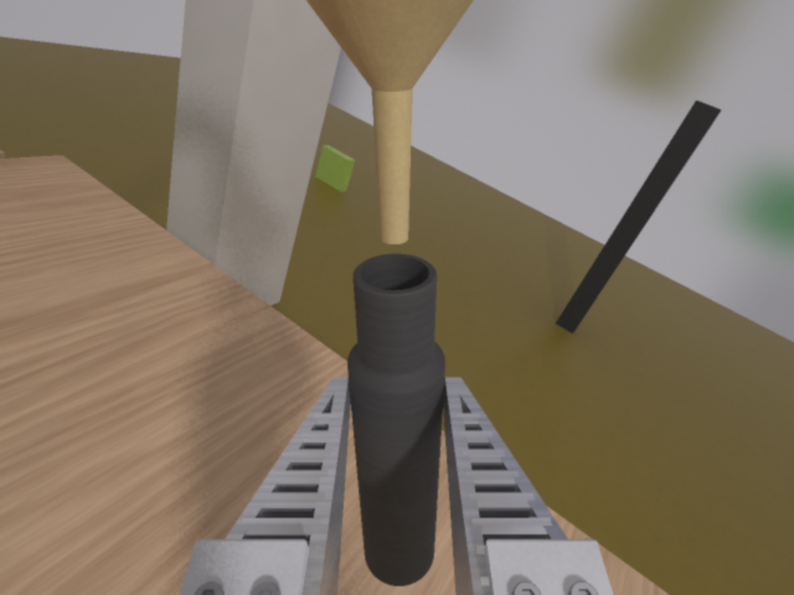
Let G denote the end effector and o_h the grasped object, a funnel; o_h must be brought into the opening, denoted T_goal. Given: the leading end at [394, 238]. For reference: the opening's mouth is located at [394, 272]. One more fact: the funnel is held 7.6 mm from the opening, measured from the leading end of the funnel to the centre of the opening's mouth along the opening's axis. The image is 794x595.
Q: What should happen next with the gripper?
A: It's lined up and straight, so guide it straight in.
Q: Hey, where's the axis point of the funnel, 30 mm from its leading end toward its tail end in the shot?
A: [391, 68]
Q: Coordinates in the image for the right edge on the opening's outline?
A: [429, 271]
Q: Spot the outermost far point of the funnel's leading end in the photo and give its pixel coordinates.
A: [394, 232]
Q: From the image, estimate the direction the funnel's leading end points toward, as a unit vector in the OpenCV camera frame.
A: [0.01, 0.84, 0.55]
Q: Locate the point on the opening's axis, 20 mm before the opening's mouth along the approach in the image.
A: [393, 176]
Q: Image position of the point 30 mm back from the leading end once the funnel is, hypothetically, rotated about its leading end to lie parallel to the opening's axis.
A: [391, 68]
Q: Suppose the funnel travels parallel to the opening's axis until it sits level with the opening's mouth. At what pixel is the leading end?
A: [394, 272]
